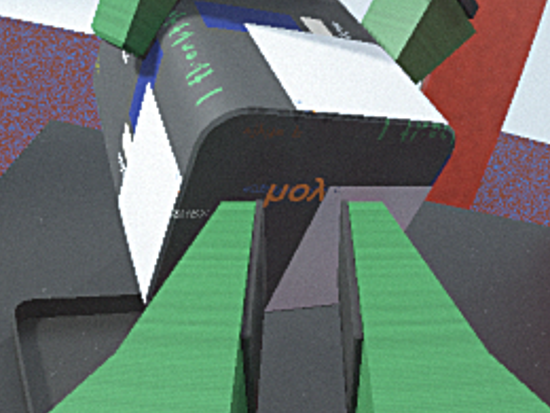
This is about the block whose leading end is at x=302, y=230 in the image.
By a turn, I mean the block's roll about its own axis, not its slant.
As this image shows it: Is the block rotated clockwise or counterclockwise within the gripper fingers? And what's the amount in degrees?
29.1 degrees counterclockwise
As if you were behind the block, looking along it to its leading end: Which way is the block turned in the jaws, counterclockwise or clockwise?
clockwise
